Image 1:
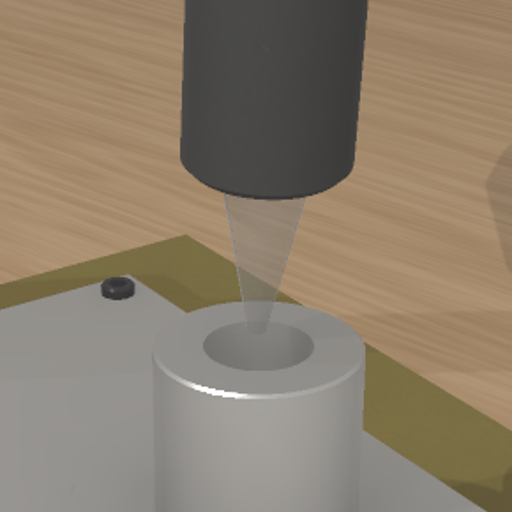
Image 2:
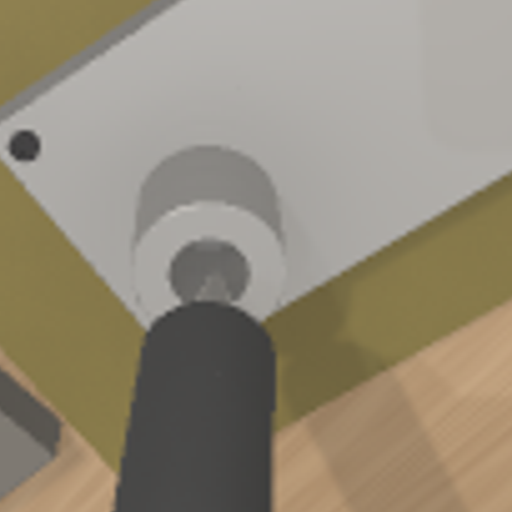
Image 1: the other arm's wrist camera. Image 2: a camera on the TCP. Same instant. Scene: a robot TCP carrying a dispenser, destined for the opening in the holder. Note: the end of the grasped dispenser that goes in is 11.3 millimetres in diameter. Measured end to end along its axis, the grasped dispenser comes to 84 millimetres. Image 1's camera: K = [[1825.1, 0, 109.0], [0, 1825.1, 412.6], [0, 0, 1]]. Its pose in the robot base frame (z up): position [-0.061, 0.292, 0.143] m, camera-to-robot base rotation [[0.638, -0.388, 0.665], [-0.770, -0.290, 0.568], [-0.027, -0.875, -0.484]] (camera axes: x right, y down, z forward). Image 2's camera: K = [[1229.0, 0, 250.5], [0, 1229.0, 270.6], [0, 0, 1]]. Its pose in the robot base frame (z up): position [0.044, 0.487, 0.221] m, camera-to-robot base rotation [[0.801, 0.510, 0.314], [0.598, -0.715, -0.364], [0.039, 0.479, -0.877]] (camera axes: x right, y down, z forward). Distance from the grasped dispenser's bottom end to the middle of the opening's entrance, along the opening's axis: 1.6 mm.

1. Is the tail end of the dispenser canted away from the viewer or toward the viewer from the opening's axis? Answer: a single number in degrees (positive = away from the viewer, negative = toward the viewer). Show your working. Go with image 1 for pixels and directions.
If it were straight, the dispenser would be seen about 64° from end-on
It's seen about 60° from end-on
Its tail end leans 64 - 60 = 4° toward the viewer, so its tip points away from the viewer
Answer: -4
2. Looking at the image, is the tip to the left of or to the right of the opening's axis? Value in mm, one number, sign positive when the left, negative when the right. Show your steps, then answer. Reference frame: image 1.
Tip at (256, 329), opening at (258, 345)
Gap along the axis ≈ 1.6 mm
Pushed straight in, it lands at (256, 341)
Its miss has a component of 2.0 px to the left
Scale that way ≈ 8.15 px/mm
Offset = 2.0 / 8.15 = 0.2 mm
Answer: 0.2
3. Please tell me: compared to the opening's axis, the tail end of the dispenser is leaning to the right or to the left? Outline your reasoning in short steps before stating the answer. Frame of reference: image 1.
Tip at (256, 329)
30 mm back along its center line: (270, 102)
If it were straight, that would be at (259, 96)
The difference has a component of 10.4 px to the right
At about 8.76 px/mm, that's 10.4 / 8.76 = 1.2 mm
Its tail end leans asin(1.2 / 30) = 2° that way, so its tip points to the left
Answer: right
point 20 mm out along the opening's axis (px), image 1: (260, 193)
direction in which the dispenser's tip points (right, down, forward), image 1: [-0.01, 0.84, 0.54]
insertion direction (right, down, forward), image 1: [0.03, 0.87, 0.48]
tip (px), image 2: (215, 278)
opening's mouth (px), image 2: (209, 274)
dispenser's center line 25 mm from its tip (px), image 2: (207, 365)
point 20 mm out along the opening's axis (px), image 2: (210, 338)
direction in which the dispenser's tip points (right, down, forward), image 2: [0.03, -0.51, 0.86]
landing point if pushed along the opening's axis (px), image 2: (215, 273)
